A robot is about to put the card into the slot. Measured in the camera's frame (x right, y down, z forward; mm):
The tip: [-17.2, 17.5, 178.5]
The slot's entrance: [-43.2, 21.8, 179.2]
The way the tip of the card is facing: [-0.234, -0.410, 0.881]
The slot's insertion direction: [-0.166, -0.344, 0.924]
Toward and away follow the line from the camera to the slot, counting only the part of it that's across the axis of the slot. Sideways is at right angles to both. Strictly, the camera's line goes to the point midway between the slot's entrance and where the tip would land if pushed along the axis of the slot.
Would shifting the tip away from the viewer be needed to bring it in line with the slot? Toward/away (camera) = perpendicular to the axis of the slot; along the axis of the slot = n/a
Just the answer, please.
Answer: yes
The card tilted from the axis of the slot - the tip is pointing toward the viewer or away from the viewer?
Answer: toward
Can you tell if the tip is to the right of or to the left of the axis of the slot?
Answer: right
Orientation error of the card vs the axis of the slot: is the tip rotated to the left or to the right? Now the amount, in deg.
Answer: left, 4 degrees
